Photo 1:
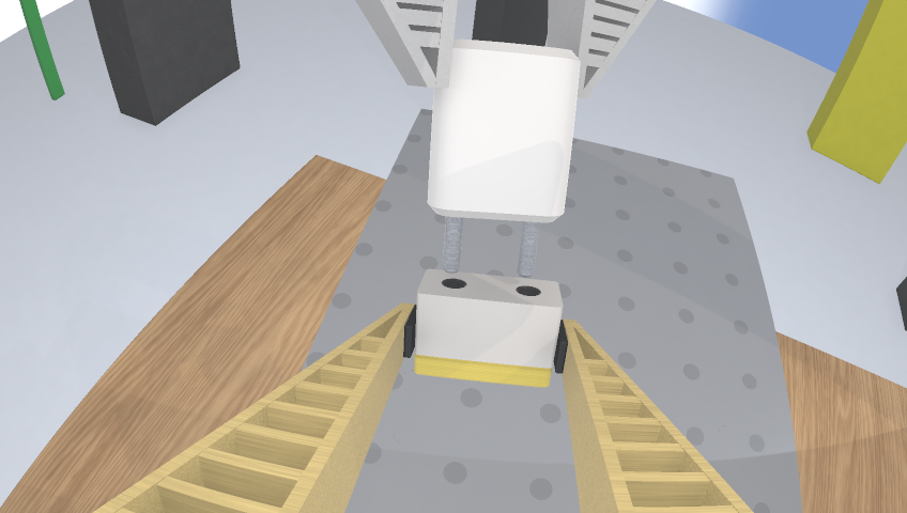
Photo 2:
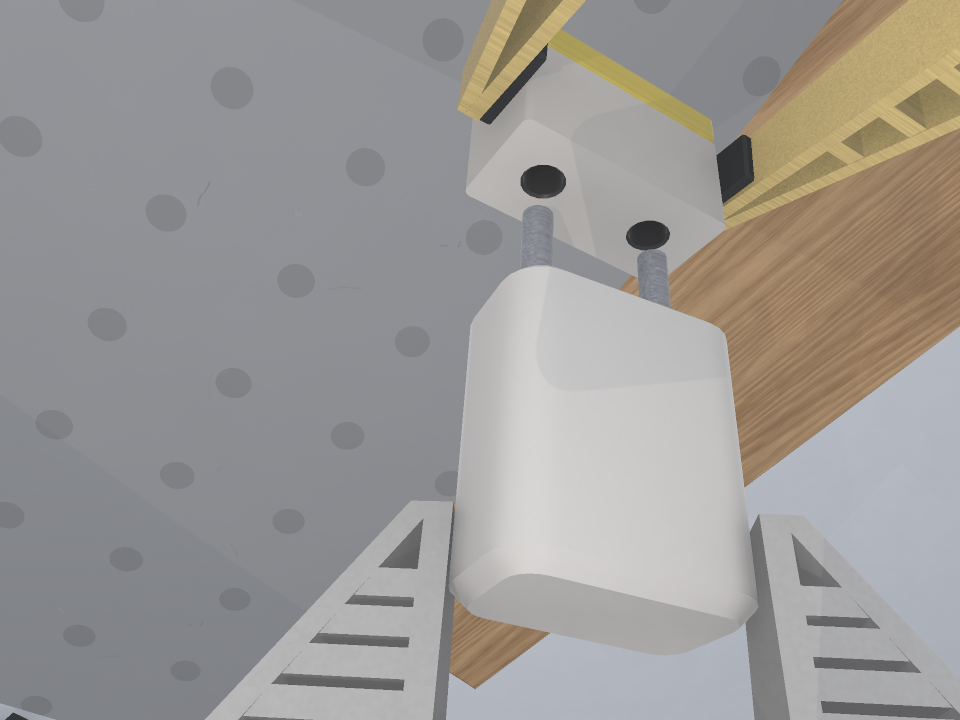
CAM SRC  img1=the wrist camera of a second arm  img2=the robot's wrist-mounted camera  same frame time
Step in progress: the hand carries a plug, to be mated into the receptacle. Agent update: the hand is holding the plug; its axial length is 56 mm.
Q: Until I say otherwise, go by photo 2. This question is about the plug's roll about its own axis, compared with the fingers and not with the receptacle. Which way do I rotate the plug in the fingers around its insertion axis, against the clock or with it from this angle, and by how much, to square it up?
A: Against the clock, 27°
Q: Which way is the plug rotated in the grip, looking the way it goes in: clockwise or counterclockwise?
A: clockwise
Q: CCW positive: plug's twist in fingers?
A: -27°
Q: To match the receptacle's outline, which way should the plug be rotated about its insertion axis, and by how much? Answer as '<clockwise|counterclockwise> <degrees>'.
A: clockwise 7
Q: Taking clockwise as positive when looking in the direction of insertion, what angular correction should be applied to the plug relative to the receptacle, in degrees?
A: 7°
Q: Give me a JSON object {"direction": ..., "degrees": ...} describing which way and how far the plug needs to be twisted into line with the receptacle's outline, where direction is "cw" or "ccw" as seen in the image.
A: {"direction": "cw", "degrees": 7}
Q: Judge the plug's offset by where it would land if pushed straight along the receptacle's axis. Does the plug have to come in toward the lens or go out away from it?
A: in
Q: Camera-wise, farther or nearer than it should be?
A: Farther
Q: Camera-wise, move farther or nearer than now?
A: Nearer
